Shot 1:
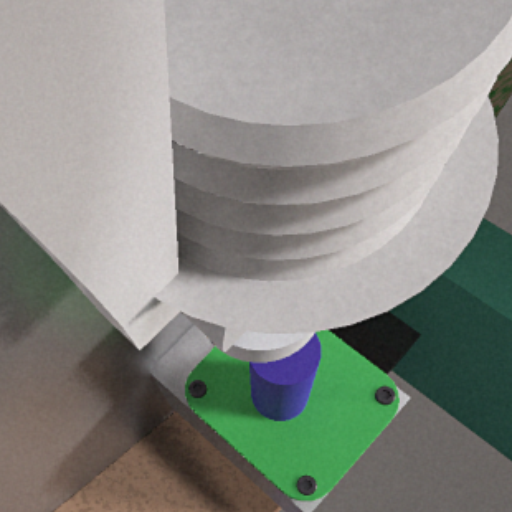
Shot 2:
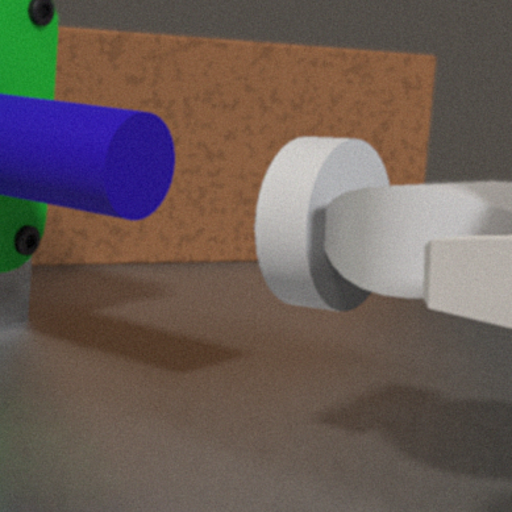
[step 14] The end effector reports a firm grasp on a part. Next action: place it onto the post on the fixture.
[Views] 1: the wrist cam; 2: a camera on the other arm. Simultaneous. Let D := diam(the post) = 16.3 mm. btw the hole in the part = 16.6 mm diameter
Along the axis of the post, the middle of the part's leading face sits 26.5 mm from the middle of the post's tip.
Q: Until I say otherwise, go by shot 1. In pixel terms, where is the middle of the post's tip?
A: [284, 350]

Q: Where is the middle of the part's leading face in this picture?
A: [258, 301]

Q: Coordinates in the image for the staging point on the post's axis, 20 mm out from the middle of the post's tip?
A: [288, 316]

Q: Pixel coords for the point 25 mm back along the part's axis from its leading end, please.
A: [265, 237]

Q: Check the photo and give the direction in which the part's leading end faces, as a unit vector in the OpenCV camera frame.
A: [0.09, 0.27, 0.96]

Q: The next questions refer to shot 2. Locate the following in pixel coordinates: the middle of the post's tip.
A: [140, 166]

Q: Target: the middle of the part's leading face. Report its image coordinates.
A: [300, 220]

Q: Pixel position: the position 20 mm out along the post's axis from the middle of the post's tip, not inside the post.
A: [250, 184]

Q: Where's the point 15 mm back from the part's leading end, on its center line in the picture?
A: [397, 229]

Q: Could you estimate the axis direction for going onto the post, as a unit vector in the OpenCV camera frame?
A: [-0.80, -0.12, 0.59]

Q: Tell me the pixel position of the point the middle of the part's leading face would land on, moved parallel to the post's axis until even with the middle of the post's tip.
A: [154, 194]

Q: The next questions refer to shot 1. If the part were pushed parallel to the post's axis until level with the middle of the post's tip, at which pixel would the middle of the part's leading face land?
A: [258, 349]

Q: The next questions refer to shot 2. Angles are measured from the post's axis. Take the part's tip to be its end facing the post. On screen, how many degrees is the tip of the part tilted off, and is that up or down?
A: 4.1°, down

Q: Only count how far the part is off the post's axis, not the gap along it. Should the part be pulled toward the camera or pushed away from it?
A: pulled
